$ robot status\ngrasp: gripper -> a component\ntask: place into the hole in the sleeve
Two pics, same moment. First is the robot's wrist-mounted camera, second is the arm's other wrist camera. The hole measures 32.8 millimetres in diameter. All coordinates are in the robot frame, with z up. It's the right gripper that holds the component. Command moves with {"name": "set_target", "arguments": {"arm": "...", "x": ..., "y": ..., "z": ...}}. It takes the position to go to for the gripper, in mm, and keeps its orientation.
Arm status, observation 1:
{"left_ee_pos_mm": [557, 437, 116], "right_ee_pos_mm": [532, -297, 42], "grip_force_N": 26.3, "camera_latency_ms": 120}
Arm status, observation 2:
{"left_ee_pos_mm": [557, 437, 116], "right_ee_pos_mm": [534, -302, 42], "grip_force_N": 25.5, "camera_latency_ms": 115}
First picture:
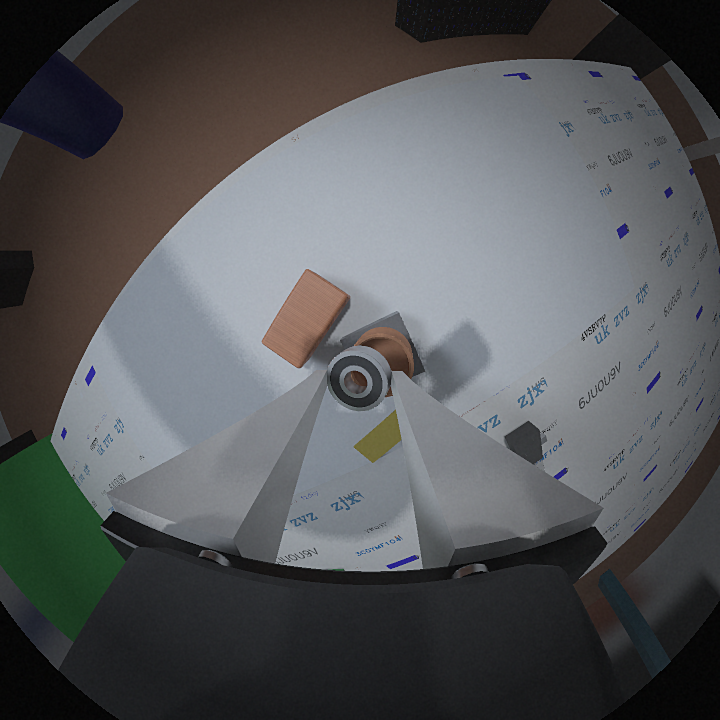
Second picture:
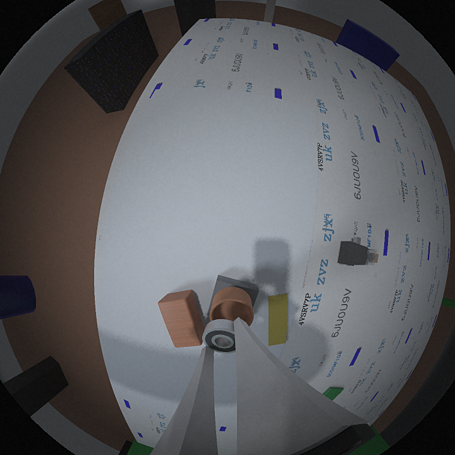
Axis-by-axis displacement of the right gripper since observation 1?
[2, -5, 0]
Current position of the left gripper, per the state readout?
[557, 437, 116]
